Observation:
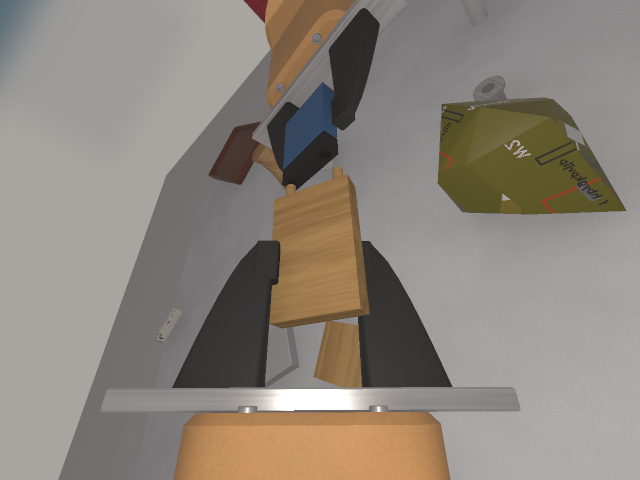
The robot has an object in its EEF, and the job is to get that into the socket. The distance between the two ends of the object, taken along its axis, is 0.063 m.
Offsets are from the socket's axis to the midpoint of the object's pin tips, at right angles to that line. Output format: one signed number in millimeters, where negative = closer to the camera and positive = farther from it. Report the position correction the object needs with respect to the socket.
-1.7
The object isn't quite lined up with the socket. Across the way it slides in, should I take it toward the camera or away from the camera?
toward
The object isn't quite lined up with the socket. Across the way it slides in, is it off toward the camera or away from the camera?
away
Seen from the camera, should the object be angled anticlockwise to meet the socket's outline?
Yes
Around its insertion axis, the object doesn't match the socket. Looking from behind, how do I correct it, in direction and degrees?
Counter-clockwise by 24°
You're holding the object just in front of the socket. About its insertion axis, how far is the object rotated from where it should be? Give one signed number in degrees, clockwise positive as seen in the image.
+24°
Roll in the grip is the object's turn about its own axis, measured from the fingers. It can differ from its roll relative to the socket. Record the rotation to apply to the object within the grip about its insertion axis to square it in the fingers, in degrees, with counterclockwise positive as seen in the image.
-28°
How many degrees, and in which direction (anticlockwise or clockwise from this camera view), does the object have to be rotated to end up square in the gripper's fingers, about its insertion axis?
28°, clockwise
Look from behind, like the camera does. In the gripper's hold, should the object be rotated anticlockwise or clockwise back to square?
It should be rotated clockwise by 28 degrees.
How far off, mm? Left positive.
-2.3 mm
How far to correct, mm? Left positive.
2.3 mm
